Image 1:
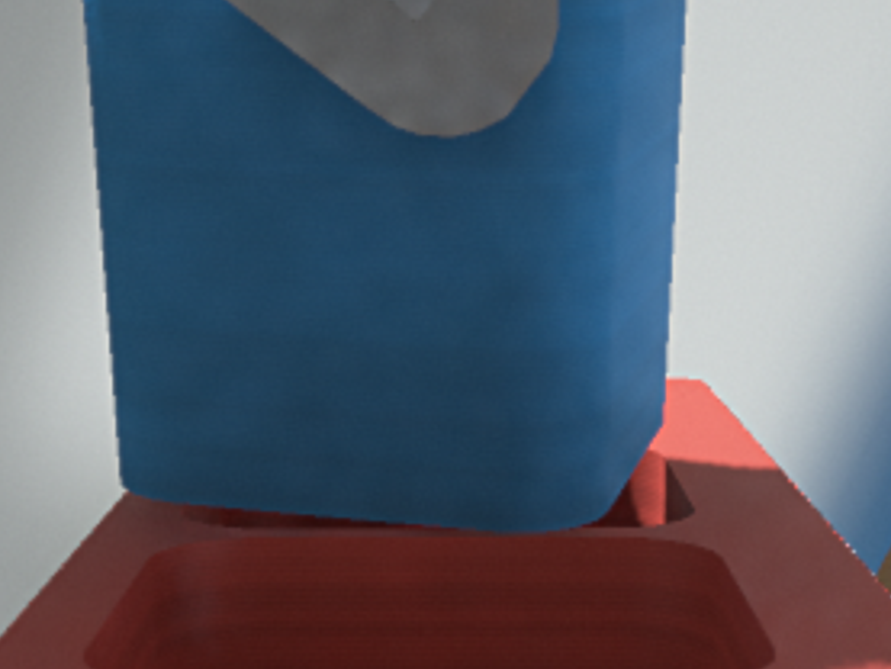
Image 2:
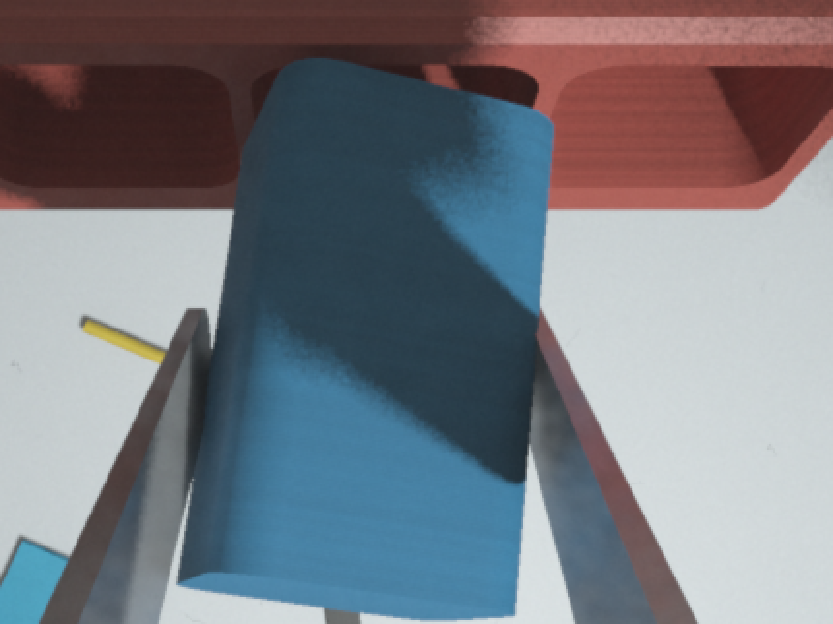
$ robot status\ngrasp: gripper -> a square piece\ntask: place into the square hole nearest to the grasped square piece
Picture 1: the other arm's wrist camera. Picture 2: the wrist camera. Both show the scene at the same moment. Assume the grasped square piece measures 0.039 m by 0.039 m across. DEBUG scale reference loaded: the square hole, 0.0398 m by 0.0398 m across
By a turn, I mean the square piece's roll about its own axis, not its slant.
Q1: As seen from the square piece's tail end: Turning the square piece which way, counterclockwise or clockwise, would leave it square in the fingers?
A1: counterclockwise
